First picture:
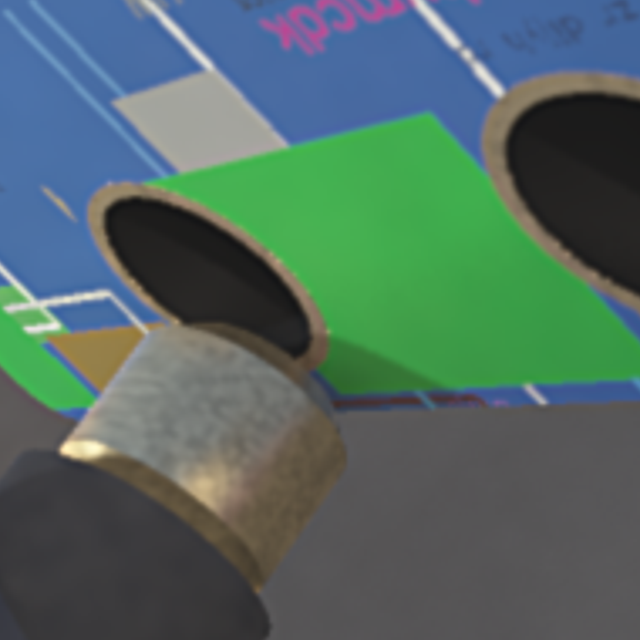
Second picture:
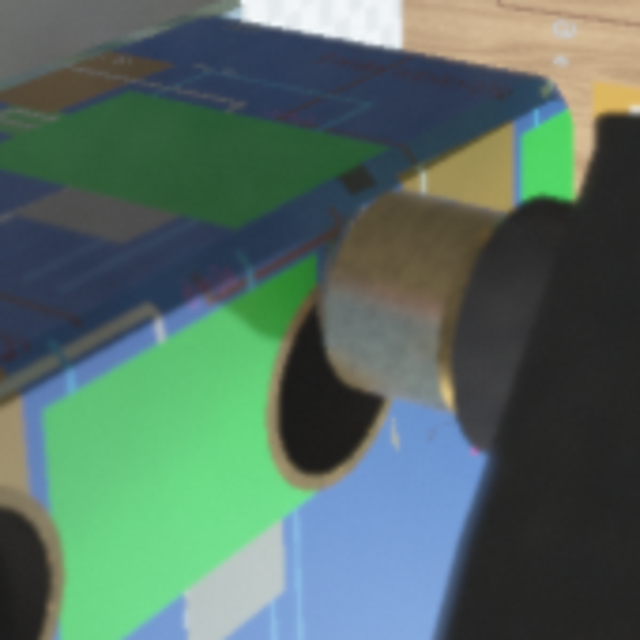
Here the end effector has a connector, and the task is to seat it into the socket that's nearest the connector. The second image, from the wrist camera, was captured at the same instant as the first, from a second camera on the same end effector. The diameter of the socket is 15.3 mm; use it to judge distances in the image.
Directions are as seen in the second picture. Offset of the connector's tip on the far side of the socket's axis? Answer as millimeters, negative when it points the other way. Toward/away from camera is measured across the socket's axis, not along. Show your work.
The second picture: leading end at (360, 281), socket at (338, 376)
The first picture: leading end at (262, 378), socket at (205, 280)
Let g be the gap along the axis, d the offset away from the second picture's camera, and s the offset downward in the second picture
s ≈ -7.1 mm
In the second picture it looks -0.5 mm out along the axis: 0.84 g + 0.53 d + 0.02 s = -0.5
In the first picture it looks 6.6 mm across the axis (right is positive): -0.81 d - 0.59 s = 6.6
Solving: g = 1.5 mm, d = -3.0 mm
Final answer: -3.0

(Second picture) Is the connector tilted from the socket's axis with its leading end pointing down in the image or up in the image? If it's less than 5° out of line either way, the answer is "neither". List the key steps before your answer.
Leading end at (360, 281)
10 mm back along its center line: (473, 311)
If it were straight, that would be at (473, 311)
The difference has a component of 0.0 px down in the image
At about 14.07 px/mm, that's 0.0 / 14.07 = 0.0 mm
Its tail end leans asin(0.0 / 10) = 0° that way
Final answer: neither

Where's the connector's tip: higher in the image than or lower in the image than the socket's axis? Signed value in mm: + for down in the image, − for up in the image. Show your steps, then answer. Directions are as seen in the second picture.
Leading end at (360, 281), socket at (338, 376)
Gap along the axis ≈ 1.4 mm
Pushed straight in, it lands at (345, 277)
Its miss has a component of 96.4 px up in the image
Scale that way ≈ 13.51 px/mm
Offset = 96.4 / 13.51 = 7.1 mm
Final answer: -7.1
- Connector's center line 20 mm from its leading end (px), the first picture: (83, 623)
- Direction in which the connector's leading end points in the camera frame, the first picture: [0.61, -0.74, 0.28]
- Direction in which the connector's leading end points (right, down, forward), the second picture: [-0.86, -0.14, 0.49]
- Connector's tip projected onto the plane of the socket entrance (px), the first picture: (273, 362)
